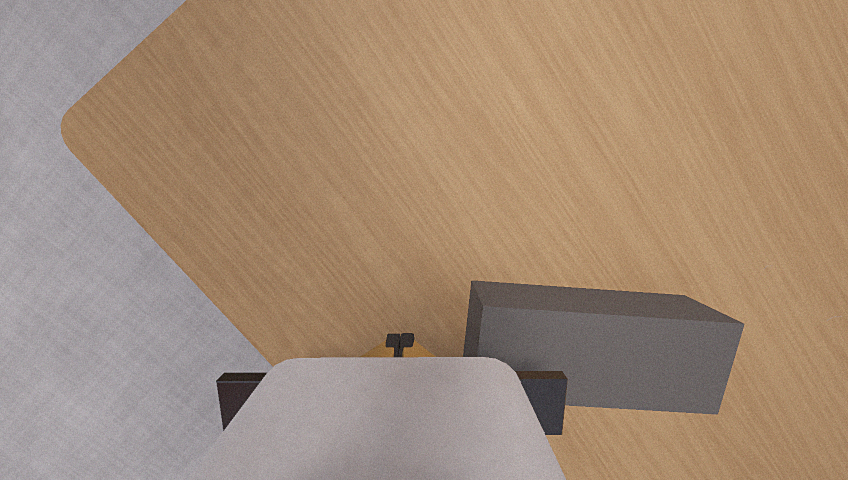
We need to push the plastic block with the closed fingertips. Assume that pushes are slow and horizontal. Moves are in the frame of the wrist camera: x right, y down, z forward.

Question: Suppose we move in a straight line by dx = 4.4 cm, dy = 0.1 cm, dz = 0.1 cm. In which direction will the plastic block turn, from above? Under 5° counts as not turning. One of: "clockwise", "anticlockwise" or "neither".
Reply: neither

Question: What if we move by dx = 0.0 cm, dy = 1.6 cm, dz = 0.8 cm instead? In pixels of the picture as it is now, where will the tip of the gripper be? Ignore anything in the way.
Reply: (401, 368)

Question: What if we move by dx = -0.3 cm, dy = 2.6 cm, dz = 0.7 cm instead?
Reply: (395, 388)
